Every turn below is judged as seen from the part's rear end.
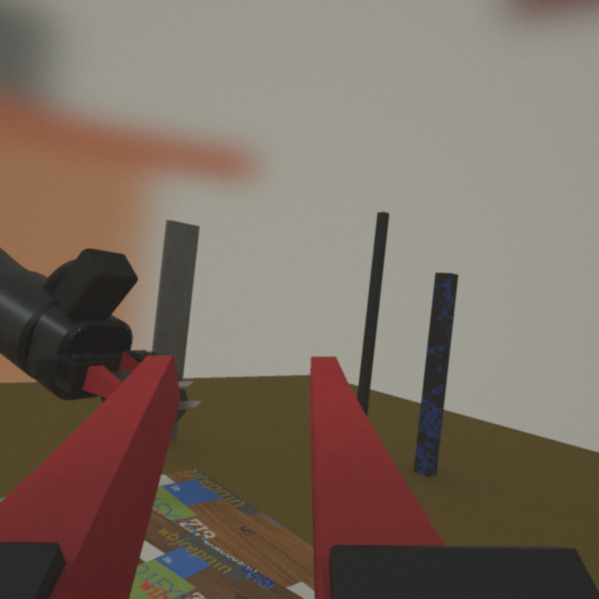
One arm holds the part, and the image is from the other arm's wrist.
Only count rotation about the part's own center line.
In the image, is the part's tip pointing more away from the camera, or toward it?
toward

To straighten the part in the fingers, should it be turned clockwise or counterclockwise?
counterclockwise
